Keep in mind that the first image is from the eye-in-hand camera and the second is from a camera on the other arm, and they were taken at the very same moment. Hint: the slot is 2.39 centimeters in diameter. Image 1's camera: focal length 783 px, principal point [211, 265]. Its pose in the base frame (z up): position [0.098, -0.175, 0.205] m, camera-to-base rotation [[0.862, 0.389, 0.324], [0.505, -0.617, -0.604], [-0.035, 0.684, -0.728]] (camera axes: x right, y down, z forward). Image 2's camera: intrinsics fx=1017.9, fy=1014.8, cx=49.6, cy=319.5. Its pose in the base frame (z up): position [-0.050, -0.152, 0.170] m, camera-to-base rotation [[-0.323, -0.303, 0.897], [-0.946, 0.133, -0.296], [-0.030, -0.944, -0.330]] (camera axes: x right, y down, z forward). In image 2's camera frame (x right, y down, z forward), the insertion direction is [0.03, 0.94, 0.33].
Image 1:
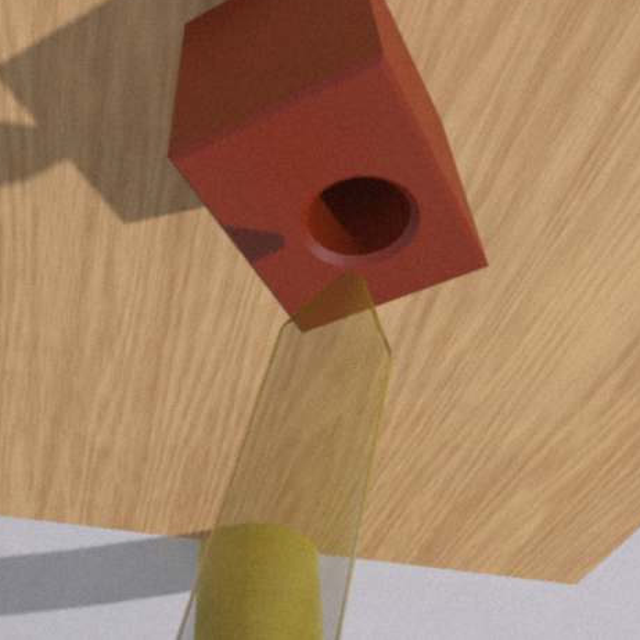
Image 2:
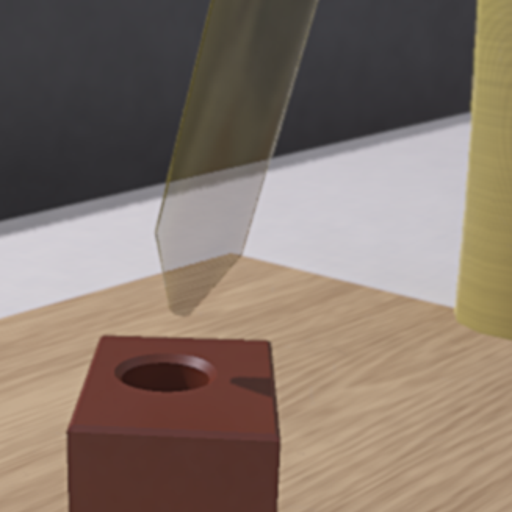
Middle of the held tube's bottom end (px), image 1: [351, 282]
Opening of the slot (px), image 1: [359, 223]
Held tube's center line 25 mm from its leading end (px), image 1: [329, 367]
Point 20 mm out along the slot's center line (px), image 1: [368, 284]
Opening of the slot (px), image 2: [165, 372]
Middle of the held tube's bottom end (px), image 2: [179, 311]
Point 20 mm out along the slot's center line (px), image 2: [165, 302]
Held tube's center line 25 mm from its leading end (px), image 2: [202, 225]
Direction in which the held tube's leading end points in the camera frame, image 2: [-0.17, 0.86, 0.48]
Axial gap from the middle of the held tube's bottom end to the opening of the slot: 1.8 cm
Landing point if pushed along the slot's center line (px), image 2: [179, 372]
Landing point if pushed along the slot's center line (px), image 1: [344, 229]
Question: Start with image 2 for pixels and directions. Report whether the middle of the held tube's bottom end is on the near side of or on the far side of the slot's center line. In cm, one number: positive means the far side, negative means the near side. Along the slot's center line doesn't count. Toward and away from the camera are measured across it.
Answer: 0.0
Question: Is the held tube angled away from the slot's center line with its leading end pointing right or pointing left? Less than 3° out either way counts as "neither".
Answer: Left
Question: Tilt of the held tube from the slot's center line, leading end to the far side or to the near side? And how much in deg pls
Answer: 9° to the far side
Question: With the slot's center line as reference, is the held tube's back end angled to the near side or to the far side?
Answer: Near side
